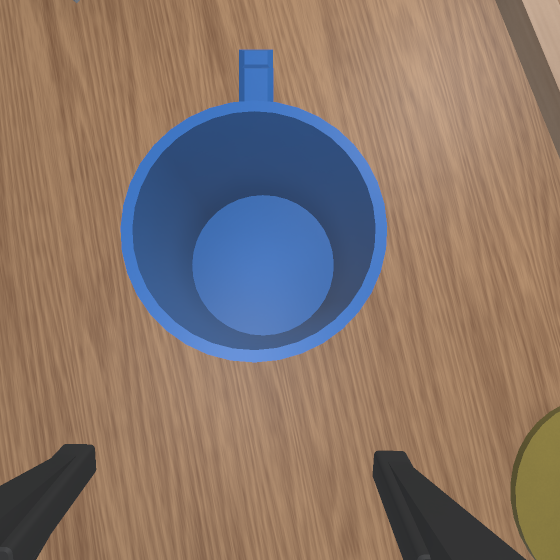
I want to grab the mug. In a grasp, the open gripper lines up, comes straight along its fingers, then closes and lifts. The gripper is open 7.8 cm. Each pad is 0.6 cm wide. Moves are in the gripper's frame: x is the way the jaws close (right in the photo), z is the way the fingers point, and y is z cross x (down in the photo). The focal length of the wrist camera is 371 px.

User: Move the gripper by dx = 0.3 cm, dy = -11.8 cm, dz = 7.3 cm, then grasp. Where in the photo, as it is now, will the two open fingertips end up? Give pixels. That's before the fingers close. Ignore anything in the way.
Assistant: (170, 93) and (354, 99)

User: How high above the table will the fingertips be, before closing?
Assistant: 4.4 cm

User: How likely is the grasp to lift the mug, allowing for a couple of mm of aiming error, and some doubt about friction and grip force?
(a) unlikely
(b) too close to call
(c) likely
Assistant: c

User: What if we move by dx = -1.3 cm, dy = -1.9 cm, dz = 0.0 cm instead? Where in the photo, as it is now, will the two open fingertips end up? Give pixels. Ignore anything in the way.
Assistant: (45, 392) and (330, 399)

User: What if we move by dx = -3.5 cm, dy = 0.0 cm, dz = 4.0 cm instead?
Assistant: (55, 390) and (257, 395)

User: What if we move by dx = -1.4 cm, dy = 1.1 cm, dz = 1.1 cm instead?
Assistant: (71, 467) and (319, 473)

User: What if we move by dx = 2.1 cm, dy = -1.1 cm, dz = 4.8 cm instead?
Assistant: (203, 358) and (395, 362)

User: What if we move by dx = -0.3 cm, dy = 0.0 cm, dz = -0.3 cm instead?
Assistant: (77, 466) and (363, 471)

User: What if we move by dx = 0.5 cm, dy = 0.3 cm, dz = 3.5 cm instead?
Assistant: (155, 405) and (362, 409)

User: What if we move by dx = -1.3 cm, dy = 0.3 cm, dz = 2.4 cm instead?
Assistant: (92, 420) and (317, 425)
